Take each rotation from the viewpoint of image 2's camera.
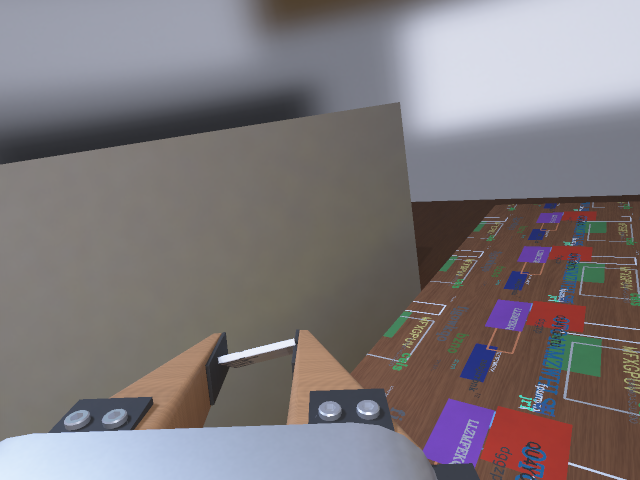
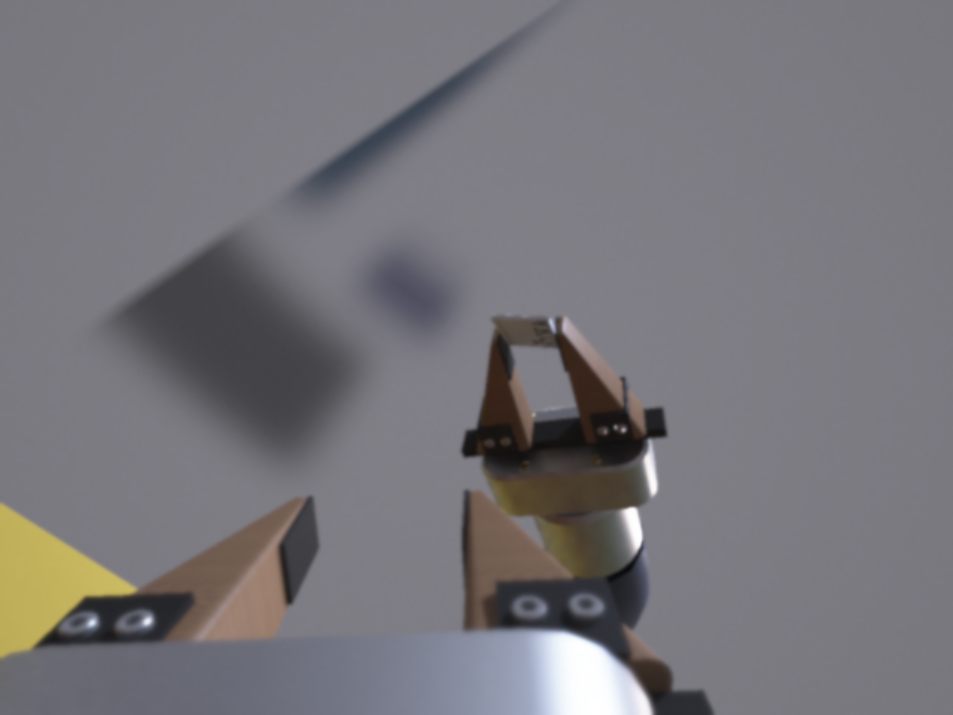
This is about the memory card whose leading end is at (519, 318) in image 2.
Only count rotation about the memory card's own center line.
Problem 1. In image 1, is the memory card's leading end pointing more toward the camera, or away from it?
Away
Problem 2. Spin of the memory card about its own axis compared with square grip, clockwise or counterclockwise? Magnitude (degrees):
12° clockwise
